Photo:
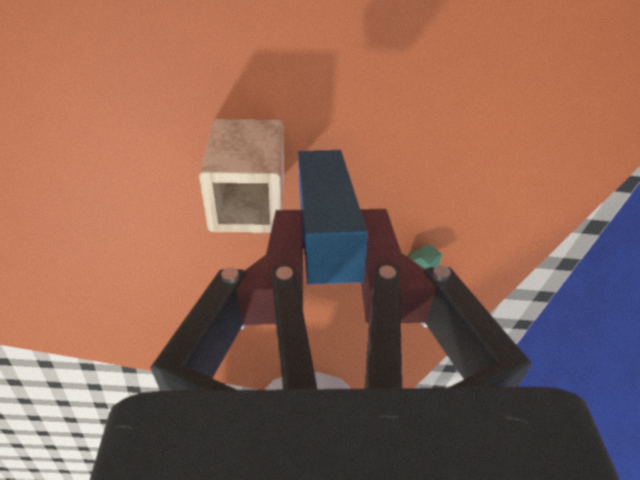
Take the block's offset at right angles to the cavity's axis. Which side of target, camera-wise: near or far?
Near.

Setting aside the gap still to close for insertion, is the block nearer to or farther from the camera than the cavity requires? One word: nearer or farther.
nearer

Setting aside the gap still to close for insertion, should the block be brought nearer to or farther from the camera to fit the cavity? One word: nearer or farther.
farther

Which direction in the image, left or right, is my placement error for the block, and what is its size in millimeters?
Right, 32.2 mm

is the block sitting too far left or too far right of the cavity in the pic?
too far right

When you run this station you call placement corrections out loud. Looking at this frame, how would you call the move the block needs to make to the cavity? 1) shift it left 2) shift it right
1

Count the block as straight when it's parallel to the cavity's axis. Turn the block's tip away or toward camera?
toward

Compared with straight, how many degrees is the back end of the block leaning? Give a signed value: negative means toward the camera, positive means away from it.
-14°

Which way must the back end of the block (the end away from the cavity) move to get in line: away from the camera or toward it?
Away from the camera
